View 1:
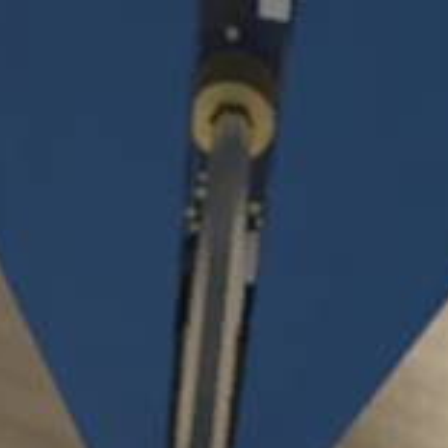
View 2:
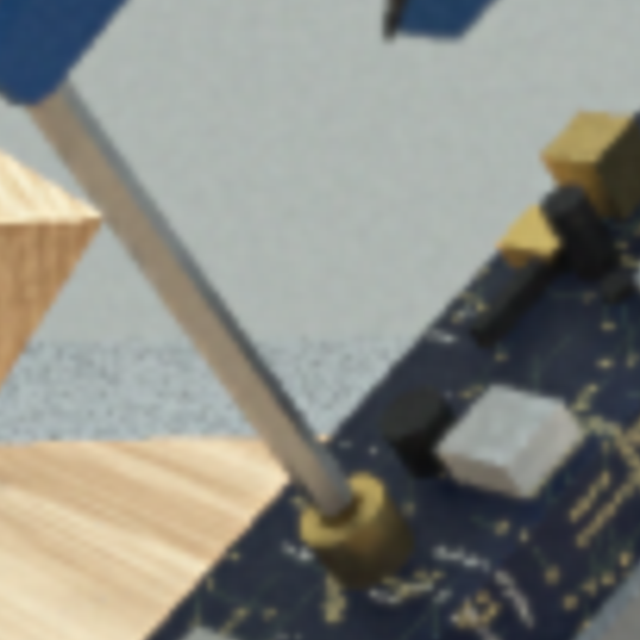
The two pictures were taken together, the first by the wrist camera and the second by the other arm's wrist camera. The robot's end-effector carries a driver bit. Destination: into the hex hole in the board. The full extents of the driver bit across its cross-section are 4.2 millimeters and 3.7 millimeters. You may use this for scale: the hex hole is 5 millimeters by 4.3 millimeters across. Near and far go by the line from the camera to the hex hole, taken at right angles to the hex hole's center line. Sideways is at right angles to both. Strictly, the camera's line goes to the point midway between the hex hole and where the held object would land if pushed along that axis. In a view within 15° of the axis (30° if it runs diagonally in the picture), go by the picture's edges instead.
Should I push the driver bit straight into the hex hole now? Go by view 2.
Yes. It's lined up and straight, so guide it straight in.
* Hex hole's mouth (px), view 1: (231,122)
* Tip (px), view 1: (232,130)
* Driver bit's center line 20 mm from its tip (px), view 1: (220,249)
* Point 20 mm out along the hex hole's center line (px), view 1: (218,240)
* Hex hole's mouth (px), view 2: (341,510)
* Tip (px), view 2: (335,503)
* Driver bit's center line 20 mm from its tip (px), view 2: (221,341)
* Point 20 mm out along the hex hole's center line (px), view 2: (227,349)
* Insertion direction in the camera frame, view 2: [0.48, 0.63, 0.61]
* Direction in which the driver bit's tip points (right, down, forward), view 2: [0.48, 0.63, 0.61]
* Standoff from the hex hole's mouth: 1.1 mm
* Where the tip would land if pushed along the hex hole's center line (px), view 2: (341,511)
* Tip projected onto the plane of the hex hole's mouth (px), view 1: (233,124)
